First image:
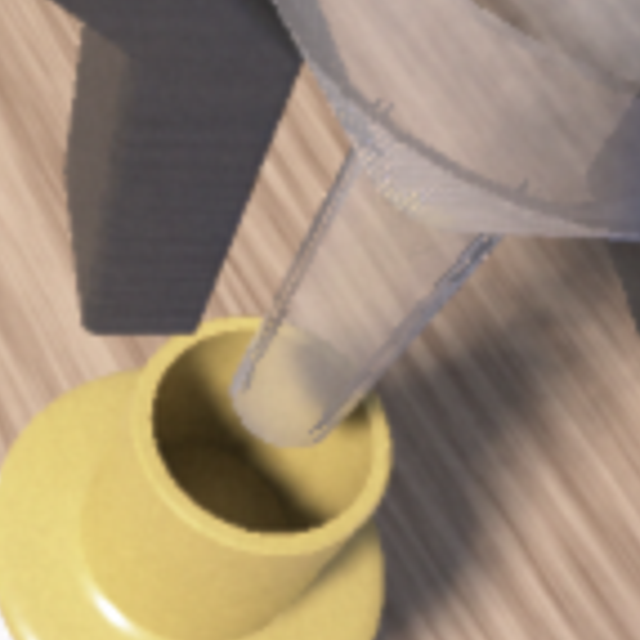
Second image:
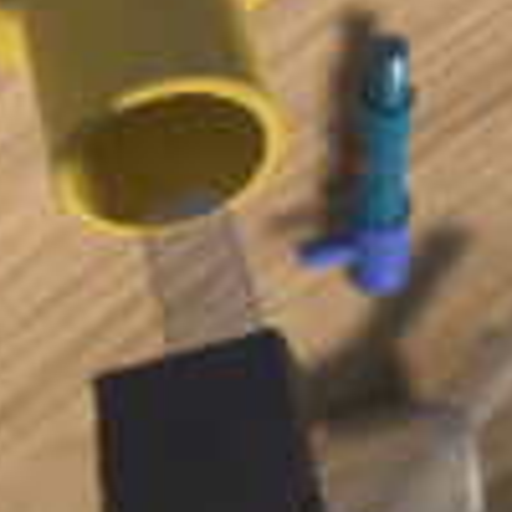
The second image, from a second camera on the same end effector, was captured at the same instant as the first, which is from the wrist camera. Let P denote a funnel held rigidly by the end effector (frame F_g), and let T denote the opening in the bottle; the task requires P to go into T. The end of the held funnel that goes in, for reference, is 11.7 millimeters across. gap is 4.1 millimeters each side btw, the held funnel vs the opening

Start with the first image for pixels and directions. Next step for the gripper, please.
It's lined up and straight, so guide it straight in.
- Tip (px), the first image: (286, 397)
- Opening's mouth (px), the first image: (262, 429)
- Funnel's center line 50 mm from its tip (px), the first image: (515, 59)
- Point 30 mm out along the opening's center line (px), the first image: (367, 271)
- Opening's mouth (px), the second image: (168, 163)
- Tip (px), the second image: (187, 224)
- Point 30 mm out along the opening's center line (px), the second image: (233, 420)
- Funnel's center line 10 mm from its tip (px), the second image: (209, 308)
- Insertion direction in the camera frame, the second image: [-0.14, -0.86, 0.50]
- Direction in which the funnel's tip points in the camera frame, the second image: [-0.14, -0.85, 0.50]
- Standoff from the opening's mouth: 7.8 mm
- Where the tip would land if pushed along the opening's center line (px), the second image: (171, 162)
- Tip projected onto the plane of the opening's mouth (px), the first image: (262, 432)
